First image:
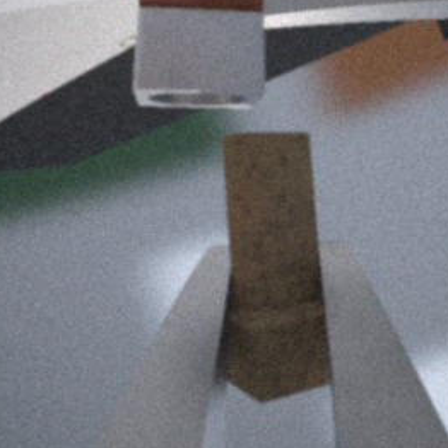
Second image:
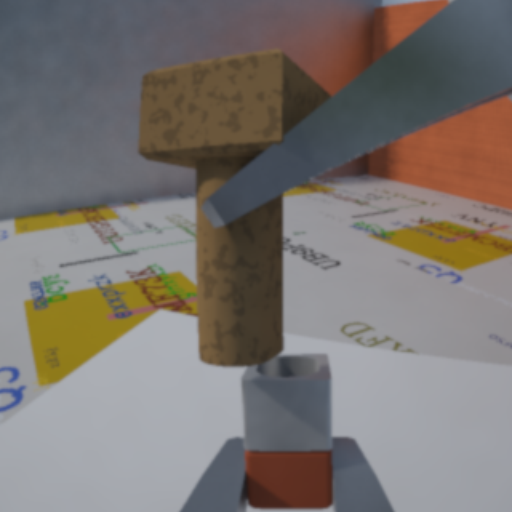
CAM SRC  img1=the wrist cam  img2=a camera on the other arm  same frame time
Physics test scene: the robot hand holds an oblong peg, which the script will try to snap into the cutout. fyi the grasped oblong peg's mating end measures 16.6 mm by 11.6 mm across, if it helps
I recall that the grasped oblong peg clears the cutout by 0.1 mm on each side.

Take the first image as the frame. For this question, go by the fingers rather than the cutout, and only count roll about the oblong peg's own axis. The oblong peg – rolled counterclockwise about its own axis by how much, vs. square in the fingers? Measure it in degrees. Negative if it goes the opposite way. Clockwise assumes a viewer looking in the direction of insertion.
-32
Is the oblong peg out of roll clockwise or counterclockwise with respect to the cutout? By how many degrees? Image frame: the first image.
Clockwise, 18 degrees
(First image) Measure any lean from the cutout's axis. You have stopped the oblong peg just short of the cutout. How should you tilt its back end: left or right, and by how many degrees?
Left, 3°
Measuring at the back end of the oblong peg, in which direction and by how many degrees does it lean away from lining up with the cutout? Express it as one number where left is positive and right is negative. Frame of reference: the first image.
-3°
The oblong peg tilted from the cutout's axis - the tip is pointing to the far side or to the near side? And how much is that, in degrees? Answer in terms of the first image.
Far side, 1 degree
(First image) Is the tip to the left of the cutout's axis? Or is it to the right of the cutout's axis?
Right
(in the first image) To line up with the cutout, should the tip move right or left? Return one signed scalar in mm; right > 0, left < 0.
-12.0
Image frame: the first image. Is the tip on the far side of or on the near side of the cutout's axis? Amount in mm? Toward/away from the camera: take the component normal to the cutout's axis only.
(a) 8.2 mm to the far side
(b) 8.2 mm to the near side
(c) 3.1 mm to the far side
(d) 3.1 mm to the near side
a
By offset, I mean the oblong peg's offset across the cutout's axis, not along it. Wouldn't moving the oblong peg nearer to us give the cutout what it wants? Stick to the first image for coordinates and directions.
Yes
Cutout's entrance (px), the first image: (197, 99)
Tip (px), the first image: (266, 135)
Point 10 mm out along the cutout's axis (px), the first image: (197, 158)
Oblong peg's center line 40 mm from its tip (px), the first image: (283, 348)
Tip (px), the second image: (242, 353)
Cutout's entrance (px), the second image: (288, 365)
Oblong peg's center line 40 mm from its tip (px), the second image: (242, 107)
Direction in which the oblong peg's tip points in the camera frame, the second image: [0.00, 1.00, 0.04]
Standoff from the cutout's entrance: 5.3 mm
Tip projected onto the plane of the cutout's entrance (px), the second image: (243, 384)
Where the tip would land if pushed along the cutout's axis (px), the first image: (265, 107)
